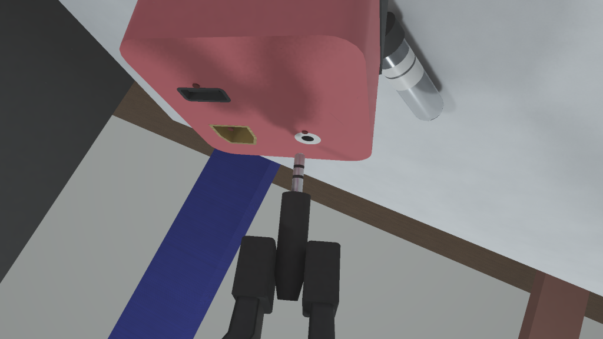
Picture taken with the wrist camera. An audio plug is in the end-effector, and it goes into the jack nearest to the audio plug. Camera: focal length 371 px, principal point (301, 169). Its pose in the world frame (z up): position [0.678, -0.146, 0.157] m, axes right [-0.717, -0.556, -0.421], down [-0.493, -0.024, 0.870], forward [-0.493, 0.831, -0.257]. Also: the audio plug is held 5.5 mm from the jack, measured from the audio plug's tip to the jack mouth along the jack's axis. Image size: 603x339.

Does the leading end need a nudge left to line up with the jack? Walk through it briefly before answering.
Leading end at (300, 154), jack at (307, 138)
Gap along the axis ≈ 5.5 mm
Pushed straight in, it lands at (302, 139)
Its miss has a component of 5.1 px left
Scale that way ≈ 2.99 px/mm
Offset = 5.1 / 2.99 = 1.7 mm
Answer: no
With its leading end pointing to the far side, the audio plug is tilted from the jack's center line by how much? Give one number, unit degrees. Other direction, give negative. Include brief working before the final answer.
If it were straight, the audio plug would be seen about 68° from end-on
It's seen about 69° from end-on
Its rear end leans 69 - 68 = 1° to the far side, so its leading end points to the near side
Answer: -1
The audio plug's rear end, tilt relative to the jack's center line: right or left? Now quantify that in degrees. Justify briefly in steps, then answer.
Leading end at (300, 154)
30 mm back along its center line: (292, 245)
If it were straight, that would be at (285, 244)
The difference has a component of 7.1 px right
At about 3.28 px/mm, that's 7.1 / 3.28 = 2.2 mm
Its rear end leans asin(2.2 / 30) = 4° that way, so its leading end points left
Answer: 4 degrees right
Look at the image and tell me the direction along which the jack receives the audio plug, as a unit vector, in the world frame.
[0.18, 0.22, -0.96]
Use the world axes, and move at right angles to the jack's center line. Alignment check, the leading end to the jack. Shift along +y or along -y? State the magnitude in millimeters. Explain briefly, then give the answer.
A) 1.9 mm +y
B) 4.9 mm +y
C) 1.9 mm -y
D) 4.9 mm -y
Move right ≈ 1.7 mm, along [-0.79, -0.55, -0.28]
Move to the far side ≈ -1.2 mm, along [-0.59, 0.81, 0.07]
y: 1.7 × -0.55 + -1.2 × 0.81 = -1.9 mm
Answer: C
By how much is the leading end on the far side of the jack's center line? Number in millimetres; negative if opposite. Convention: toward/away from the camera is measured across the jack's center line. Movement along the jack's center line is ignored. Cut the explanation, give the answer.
1.2
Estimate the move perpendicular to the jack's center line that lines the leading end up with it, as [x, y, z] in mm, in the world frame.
[-0.6, -1.9, -0.6]
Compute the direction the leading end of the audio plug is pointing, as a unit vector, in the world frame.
[0.26, 0.24, -0.94]
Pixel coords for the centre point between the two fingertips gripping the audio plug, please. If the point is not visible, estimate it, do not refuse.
(291, 251)
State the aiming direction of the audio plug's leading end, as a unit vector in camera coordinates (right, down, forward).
[0.08, -0.95, 0.31]
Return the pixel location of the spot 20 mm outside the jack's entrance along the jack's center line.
(298, 195)
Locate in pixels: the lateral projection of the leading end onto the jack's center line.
(305, 153)
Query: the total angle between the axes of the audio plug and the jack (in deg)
4
